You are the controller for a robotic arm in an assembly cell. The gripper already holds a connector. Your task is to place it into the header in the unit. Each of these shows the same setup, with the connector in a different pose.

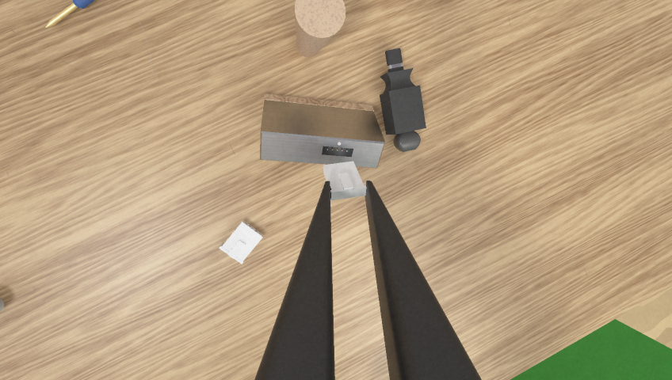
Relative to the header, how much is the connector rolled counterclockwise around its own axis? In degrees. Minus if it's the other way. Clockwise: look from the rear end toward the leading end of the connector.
+9
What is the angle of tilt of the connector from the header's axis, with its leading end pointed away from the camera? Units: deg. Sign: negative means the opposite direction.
-2
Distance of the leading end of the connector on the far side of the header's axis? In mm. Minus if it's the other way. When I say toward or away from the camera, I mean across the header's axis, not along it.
+3.5

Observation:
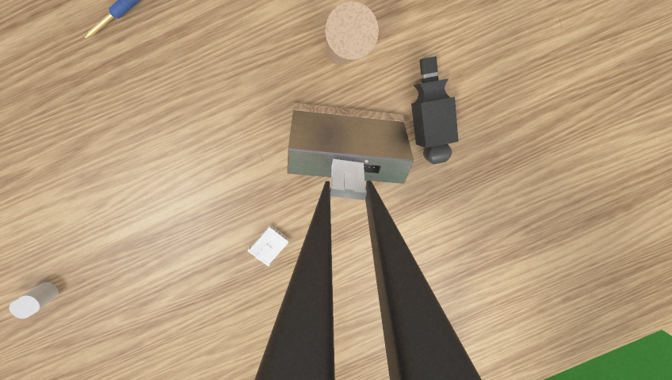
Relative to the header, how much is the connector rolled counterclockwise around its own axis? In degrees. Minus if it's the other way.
-2
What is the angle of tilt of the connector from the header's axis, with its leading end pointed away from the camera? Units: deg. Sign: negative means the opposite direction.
-1
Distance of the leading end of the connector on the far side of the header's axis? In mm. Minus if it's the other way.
-5.5

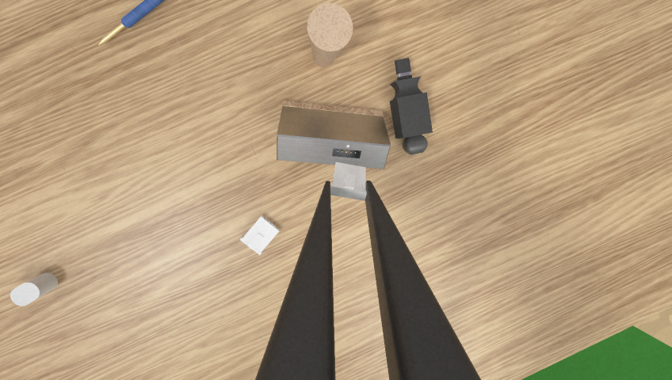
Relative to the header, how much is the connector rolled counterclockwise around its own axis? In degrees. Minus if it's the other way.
-2
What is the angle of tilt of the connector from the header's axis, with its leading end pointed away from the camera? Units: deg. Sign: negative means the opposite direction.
+3
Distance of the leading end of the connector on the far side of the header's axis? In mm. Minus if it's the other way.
-6.0
